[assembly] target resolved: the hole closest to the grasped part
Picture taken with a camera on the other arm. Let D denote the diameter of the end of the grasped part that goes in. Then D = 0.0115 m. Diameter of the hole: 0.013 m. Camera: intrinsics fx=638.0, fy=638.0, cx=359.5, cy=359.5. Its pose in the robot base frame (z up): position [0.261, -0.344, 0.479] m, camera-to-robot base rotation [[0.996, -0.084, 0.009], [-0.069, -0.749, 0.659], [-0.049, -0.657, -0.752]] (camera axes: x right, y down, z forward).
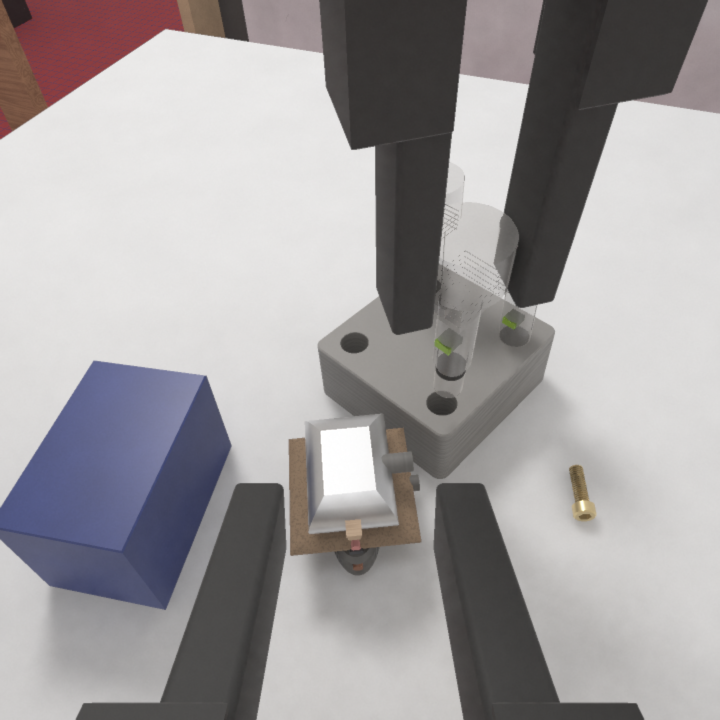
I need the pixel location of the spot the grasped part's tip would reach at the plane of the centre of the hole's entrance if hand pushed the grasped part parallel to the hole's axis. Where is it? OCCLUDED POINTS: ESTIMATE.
(445, 413)
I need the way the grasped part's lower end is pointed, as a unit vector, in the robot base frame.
[-0.02, 0.09, -1.00]
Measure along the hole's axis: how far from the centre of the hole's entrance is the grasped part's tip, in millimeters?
18.2 mm
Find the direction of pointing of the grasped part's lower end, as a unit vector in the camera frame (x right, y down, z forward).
[0.03, 0.59, 0.81]
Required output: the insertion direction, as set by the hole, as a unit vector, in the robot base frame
[0.00, 0.00, -1.00]
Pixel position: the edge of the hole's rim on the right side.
(457, 404)
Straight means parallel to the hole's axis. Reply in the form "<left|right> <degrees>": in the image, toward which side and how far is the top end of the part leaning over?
right 2
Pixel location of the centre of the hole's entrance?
(441, 402)
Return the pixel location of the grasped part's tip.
(447, 386)
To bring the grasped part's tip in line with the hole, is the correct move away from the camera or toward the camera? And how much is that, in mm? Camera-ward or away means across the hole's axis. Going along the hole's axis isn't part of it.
away, 5.5 mm
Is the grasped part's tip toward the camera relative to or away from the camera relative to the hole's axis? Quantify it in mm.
toward, 5.5 mm
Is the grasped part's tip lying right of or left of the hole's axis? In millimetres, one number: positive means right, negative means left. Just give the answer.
1.8
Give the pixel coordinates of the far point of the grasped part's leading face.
(448, 375)
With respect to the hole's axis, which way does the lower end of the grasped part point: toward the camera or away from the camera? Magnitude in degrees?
away, 5 degrees
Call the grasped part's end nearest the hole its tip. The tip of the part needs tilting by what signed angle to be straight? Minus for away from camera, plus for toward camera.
+5°
